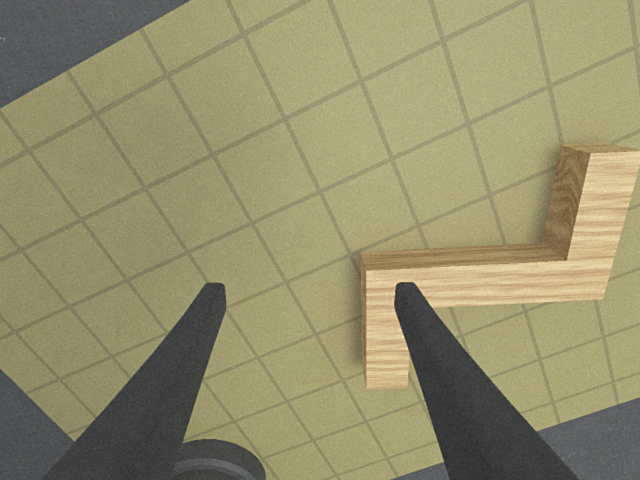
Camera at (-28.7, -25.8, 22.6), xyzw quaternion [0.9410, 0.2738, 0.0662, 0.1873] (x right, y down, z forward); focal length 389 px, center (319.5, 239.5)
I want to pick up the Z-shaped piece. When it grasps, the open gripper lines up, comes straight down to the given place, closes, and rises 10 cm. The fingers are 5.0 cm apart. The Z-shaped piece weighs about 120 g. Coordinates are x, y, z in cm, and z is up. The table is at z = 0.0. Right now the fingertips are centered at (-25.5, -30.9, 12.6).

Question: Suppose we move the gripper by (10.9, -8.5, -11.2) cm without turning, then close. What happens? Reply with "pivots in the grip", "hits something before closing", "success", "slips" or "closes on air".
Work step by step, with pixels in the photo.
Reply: Open fingertips: (342, 373) and (414, 373)
Their height above the table: 1.4 cm
Way in: clear.
The fingers overlap it by 1.3 cm from their tips.
Width at the pads: 2.7 cm
Once gripped, the pads press on it head-on.
Weight: about 120 g
Center of mass: (478, 274), 9.4 cm horizontally from the middle of where it's gripped
The pads can hold that.
Answer: success
